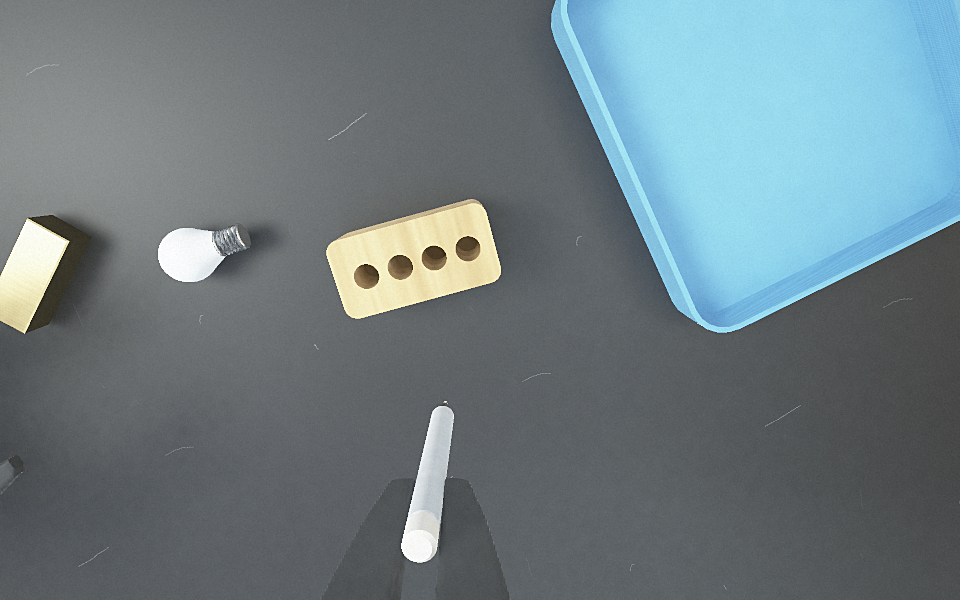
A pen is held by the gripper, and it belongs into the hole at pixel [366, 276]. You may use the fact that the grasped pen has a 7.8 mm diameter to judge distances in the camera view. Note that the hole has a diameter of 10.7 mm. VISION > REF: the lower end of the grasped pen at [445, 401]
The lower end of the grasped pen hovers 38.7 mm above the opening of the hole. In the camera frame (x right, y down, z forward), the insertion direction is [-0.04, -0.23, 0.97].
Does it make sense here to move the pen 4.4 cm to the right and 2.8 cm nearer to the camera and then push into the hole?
No. That move goes the wrong way. Tilt the pen's tail end 3° to the right and 2° further from the camera, pivoting on its leading end. Move the pen 4.4 cm to the left and 2.8 cm nearer to the camera. Then push it straight in.
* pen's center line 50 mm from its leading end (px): [434, 462]
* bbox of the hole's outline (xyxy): [353, 264, 379, 288]
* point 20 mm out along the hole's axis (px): [358, 286]
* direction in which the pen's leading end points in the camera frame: [0.00, -0.17, 0.98]
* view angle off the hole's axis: 14°
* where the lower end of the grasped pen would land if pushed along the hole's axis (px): [447, 366]
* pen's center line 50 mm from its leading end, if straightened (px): [442, 471]
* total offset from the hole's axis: 5.2 cm
